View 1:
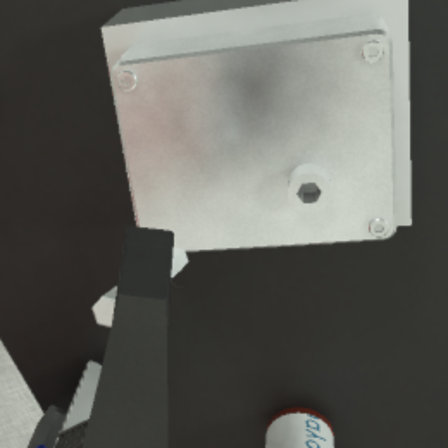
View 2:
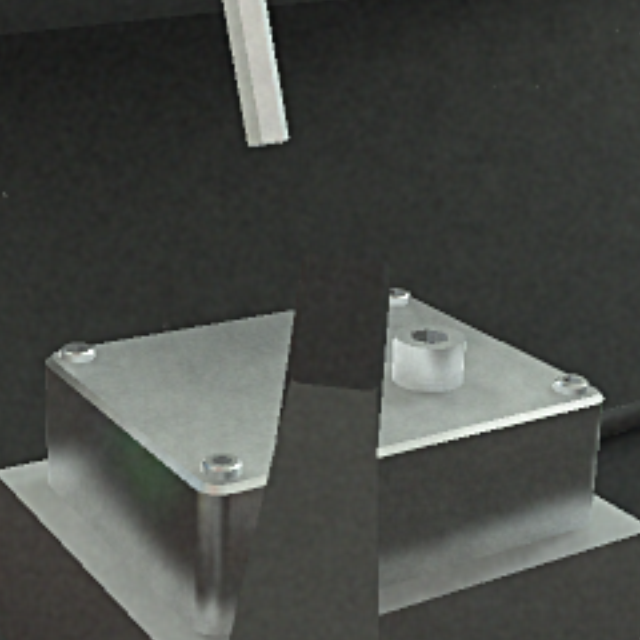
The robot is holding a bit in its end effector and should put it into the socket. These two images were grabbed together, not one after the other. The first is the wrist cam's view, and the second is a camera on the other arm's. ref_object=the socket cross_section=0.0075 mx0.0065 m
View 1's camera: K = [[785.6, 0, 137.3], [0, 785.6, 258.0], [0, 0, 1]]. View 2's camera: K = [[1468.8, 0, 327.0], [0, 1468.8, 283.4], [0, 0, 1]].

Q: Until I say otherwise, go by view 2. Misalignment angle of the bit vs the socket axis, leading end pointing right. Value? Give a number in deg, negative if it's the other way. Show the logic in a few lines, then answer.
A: Leading end at [268, 144]
20 mm back along its center line: [247, 18]
If it were straight, that would be at [272, 17]
The difference has a component of 26.6 px left
At about 6.4 px/mm, that's 26.6 / 6.4 = 4.2 mm
Its rear end leans asin(4.2 / 20) = 12° that way, so its leading end points right
Final answer: 12
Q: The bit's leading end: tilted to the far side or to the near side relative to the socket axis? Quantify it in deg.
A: Near side, 12 degrees
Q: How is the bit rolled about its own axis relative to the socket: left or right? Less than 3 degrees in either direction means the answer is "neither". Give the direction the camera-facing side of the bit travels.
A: Left
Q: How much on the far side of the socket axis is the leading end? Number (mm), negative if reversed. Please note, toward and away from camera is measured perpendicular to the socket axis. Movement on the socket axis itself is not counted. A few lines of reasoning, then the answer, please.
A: View 2: leading end at [268, 144], socket at [429, 336]
View 1: leading end at [176, 258], socket at [309, 193]
Let g be the gap along the axis, d the offset away from view 2's camera, and s the offset to the right in view 2
s ≈ -28.6 mm
In view 2 it looks 28.8 mm out along the axis: 0.94 g + 0.34 d + 0.02 s = 28.8
In view 1 it looks 16.8 mm out along the axis: 0.38 g - 0.8 d + 0.47 s = 16.8
Solving: g = 38.3 mm, d = -19.6 mm
Final answer: -19.6
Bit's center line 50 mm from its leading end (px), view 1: [119, 303]
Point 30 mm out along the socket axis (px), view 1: [309, 235]
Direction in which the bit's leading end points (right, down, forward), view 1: [0.28, -0.19, 0.94]
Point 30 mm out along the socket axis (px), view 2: [440, 173]
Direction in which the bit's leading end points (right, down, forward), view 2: [0.16, 0.98, 0.11]
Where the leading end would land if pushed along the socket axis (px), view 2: [262, 369]
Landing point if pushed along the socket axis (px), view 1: [194, 202]
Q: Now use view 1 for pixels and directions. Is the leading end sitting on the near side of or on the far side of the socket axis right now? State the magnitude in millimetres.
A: Far side, 8.7 mm
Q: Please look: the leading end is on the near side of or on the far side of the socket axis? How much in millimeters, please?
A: Far side, 8.7 mm
